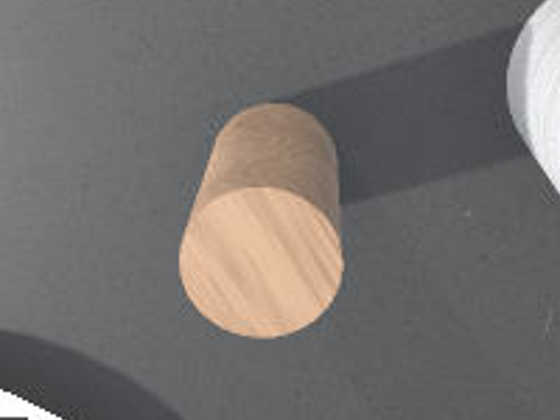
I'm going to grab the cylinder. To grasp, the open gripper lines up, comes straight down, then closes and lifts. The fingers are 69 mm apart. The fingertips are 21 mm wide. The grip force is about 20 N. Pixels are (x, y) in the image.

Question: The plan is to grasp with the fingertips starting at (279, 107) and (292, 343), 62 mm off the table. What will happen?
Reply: It's held firmly, and lifts cleanly.
